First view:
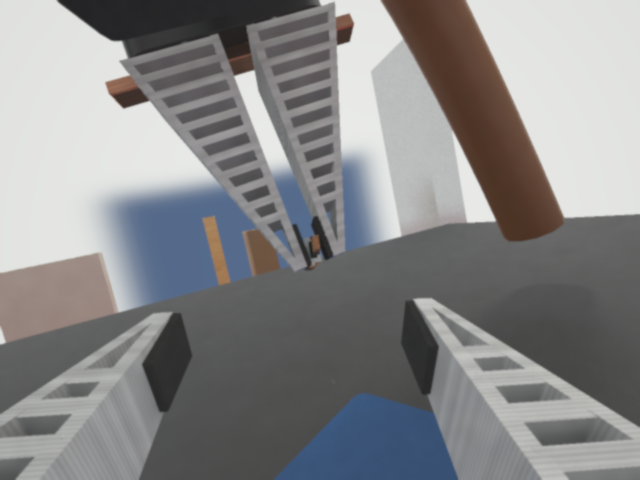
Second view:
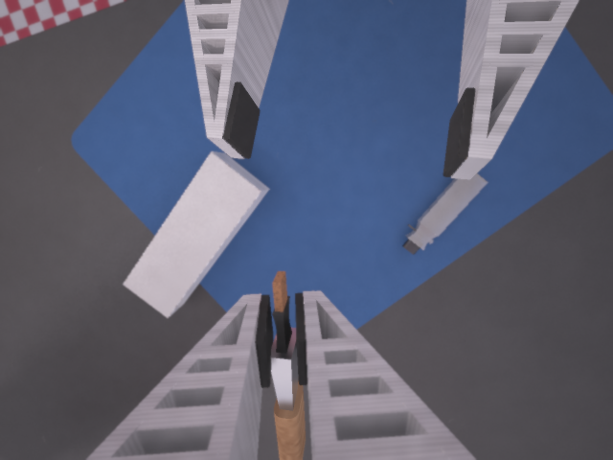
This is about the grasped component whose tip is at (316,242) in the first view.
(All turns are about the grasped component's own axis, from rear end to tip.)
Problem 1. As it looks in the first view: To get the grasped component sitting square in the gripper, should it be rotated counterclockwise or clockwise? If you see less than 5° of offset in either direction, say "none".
Counterclockwise
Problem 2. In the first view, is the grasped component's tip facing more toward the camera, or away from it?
Toward
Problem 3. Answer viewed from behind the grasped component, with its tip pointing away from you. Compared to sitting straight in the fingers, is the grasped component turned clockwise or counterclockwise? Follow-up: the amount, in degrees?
12° counterclockwise
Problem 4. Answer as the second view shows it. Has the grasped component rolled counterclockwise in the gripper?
No
